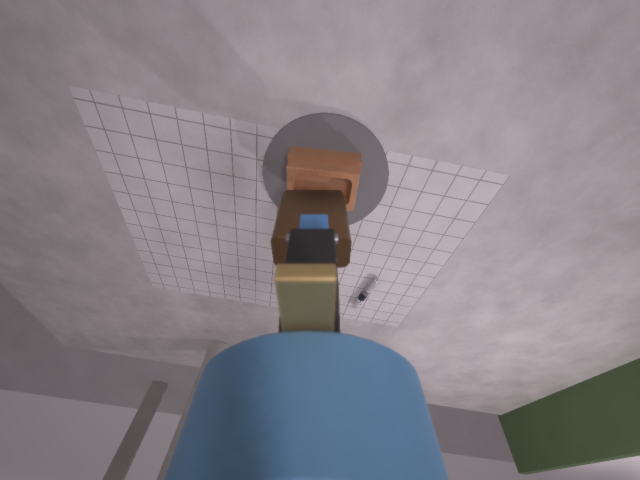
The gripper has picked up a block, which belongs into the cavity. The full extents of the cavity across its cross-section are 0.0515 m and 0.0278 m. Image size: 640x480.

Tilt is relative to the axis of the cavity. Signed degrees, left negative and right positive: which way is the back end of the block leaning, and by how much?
+4°
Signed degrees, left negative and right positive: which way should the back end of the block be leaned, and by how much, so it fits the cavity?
-4°
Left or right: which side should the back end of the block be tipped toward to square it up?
Left
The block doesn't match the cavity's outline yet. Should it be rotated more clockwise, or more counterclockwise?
It should be rotated more clockwise.
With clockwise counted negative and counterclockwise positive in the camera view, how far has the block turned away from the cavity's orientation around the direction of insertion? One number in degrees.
+4°
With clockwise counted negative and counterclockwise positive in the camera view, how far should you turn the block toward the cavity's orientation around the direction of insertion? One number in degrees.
-4°
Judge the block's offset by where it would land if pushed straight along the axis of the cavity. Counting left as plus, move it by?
-5.1 mm
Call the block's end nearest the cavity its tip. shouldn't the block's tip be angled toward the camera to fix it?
yes
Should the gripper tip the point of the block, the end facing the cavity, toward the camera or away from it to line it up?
Toward the camera
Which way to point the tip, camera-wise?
Toward the camera.
